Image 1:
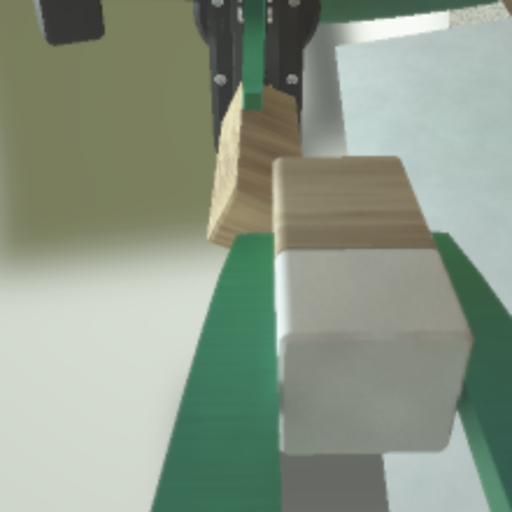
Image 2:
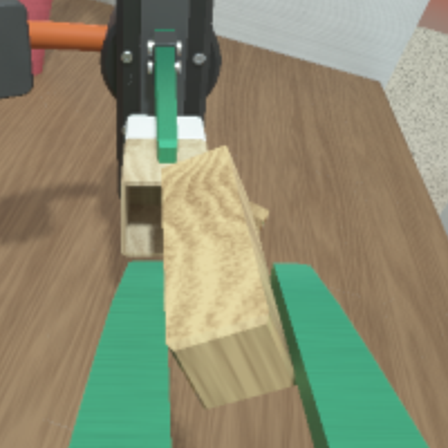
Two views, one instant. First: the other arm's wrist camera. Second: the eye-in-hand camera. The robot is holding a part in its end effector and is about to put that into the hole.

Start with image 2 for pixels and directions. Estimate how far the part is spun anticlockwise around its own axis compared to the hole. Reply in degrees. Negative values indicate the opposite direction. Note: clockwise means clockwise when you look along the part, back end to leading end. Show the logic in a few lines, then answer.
Across its leading end, its midline runs from (177, 191) to (233, 171)
Matched to the hole, that would run from (175, 181) to (234, 182)
So it's rolled about 24° anticlockwise
Final answer: 24
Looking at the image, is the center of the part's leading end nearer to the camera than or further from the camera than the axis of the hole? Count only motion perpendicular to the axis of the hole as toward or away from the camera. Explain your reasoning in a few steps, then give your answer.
Image 2: leading end at (205, 181), hole at (166, 220)
Image 1: leading end at (256, 229), hole at (334, 208)
Let g be the gap along the axis, d the offset away from image 2's camera, and s the offset to the right in image 2
s ≈ 11.4 mm
In image 2 it looks -9.6 mm out along the axis: 0.59 g + 0.81 d - 0.05 s = -9.6
In image 1 it looks -1.5 mm out along the axis: 0.62 g - 0.25 d - 0.74 s = -1.5
Solving: g = 5.2 mm, d = -14.9 mm
Final answer: nearer
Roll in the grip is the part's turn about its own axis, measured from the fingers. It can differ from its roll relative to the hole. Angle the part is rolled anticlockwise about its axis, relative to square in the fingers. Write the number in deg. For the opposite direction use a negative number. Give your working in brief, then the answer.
Across its leading end, its midline runs from (177, 191) to (233, 171)
Square in the fingers, that would run from (175, 181) to (234, 182)
So it's rolled about 24° anticlockwise
Final answer: 24
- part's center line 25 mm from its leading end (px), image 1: (257, 166)
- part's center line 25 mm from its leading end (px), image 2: (214, 242)
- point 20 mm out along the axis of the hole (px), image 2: (168, 268)
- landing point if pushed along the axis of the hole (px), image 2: (203, 171)
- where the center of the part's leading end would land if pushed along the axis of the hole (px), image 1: (256, 244)
